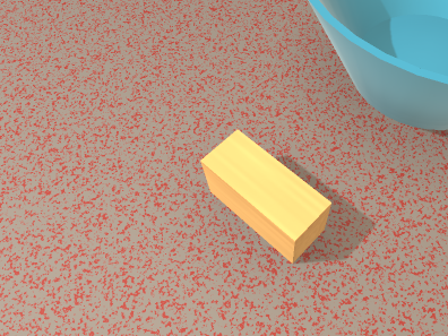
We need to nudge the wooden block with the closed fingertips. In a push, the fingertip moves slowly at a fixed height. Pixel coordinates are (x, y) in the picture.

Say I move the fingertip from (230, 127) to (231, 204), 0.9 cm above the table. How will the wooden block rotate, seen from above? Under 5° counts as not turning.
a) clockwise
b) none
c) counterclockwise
c
